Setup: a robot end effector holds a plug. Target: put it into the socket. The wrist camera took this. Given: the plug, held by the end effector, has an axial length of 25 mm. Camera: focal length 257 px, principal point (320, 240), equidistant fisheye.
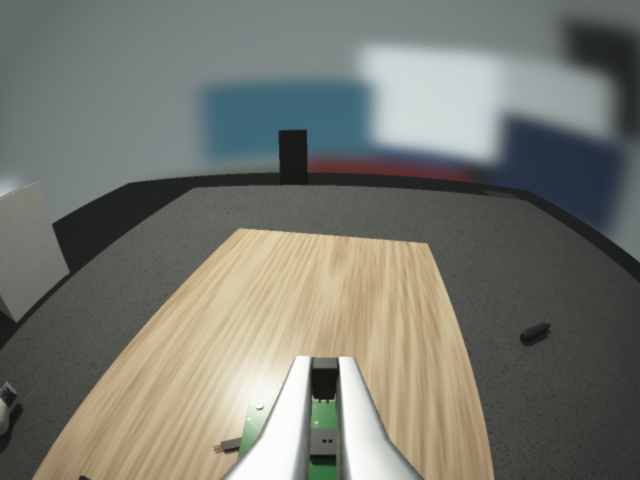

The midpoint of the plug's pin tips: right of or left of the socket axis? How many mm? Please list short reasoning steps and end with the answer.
Bottom at (323, 402), socket at (327, 441)
Gap along the axis ≈ 37.4 mm
Pushed straight in, it lands at (322, 438)
Its miss has a component of 5.5 px left
Scale that way ≈ 2.38 px/mm
Offset = 5.5 / 2.38 = 2.3 mm
Answer: 2.3 mm left

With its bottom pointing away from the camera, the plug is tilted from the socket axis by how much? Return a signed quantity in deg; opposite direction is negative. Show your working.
Bottom at (323, 402)
20 mm back along its center line: (324, 372)
If it were straight, that would be at (324, 367)
The difference has a component of 4.7 px closer to the camera
At about 3.14 px/mm, that's 4.7 / 3.14 = 1.5 mm
Its tail end leans asin(1.5 / 20) = 4° that way, so its bottom points farther from the camera
Answer: 4

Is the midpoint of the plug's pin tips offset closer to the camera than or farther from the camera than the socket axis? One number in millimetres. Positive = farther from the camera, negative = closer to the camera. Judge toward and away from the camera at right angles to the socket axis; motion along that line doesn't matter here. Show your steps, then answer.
Bottom at (323, 402), socket at (327, 441)
Gap along the axis ≈ 37.4 mm
Pushed straight in, it lands at (322, 438)
Its miss has a component of 2.2 px farther from the camera
Scale that way ≈ 2.04 px/mm
Offset = 2.2 / 2.04 = 1.1 mm
Answer: 1.1

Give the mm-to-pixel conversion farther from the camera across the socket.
2.0

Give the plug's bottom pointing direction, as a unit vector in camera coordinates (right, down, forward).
[0.00, 0.86, 0.52]

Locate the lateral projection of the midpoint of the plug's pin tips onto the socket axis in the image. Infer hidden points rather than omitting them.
(330, 405)
